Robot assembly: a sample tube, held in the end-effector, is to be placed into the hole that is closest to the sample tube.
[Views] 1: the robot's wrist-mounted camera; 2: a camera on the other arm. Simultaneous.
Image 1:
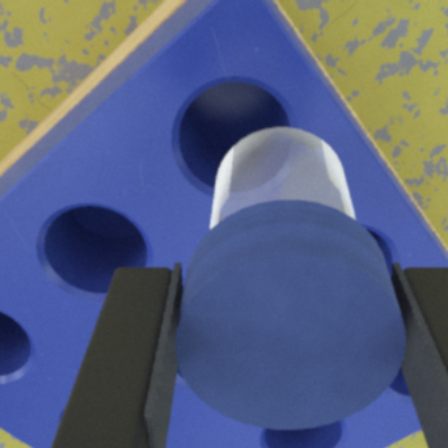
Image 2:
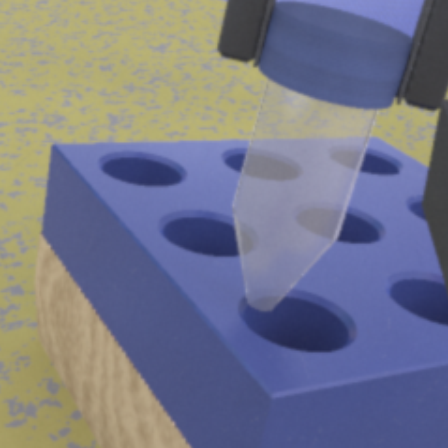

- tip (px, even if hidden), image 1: (277, 145)
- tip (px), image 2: (260, 303)
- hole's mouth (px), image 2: (297, 318)
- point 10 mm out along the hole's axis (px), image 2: (305, 282)
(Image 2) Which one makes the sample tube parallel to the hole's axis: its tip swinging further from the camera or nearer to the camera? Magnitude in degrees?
further, 1°
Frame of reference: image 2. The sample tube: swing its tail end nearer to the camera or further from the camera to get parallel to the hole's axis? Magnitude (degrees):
nearer, 1°
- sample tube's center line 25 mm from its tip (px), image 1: (280, 194)
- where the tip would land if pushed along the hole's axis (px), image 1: (277, 143)
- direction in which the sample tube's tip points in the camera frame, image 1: [0.02, -0.61, 0.79]
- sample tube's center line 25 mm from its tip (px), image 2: (286, 214)
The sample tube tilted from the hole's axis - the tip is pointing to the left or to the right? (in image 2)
left
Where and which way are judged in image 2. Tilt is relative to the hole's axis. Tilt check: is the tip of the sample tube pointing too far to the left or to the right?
left
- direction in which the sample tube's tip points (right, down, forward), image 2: [-0.23, 0.91, 0.34]
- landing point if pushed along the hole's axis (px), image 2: (259, 308)
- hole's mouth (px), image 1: (235, 142)
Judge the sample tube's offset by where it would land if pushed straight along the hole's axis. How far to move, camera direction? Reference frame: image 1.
2 mm toward the camera.
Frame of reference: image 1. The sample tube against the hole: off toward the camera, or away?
away
